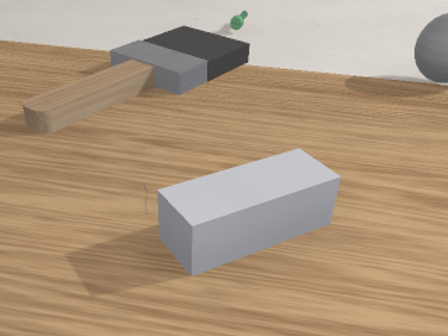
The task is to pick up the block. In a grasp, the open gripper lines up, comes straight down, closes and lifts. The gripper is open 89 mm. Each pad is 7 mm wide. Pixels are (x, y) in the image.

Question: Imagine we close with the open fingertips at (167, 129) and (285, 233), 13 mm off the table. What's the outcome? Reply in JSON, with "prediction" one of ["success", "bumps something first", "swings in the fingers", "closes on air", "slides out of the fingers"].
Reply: {"prediction": "success"}
